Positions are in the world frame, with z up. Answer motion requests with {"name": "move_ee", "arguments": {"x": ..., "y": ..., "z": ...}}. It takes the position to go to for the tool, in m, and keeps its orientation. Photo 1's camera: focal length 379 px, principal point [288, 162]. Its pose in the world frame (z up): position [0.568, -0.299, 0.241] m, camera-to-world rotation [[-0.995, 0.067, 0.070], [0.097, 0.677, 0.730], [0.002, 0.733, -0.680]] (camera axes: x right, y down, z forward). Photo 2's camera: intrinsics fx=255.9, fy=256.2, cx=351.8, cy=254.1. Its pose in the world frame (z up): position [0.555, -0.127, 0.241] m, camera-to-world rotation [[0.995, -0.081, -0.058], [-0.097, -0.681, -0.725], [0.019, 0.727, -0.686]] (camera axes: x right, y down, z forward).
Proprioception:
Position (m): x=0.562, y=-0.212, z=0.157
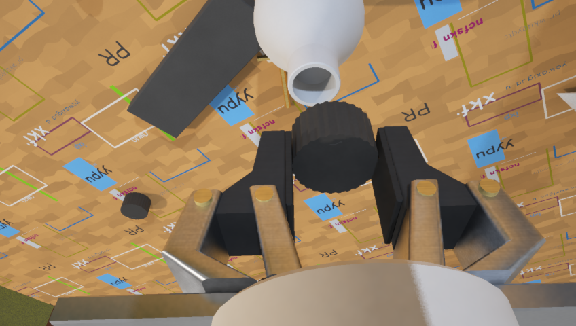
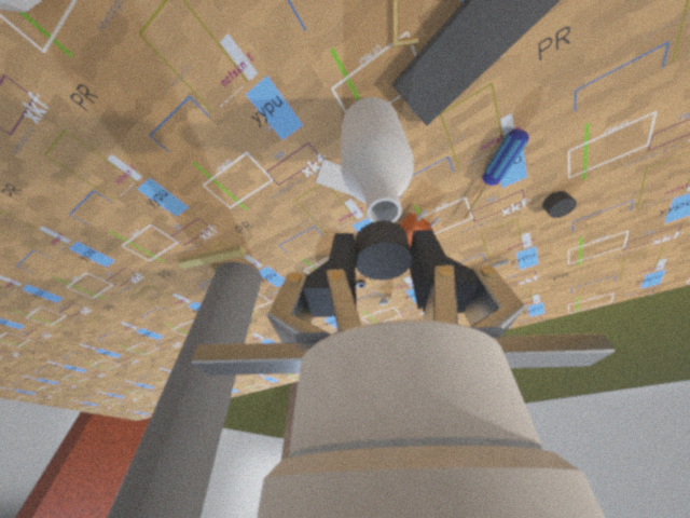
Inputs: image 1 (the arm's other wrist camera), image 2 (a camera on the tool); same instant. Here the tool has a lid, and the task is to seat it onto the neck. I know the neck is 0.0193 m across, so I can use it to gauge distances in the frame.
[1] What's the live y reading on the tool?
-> -0.212

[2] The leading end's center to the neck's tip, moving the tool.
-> {"name": "move_ee", "arguments": {"x": 0.566, "y": -0.214, "z": 0.133}}
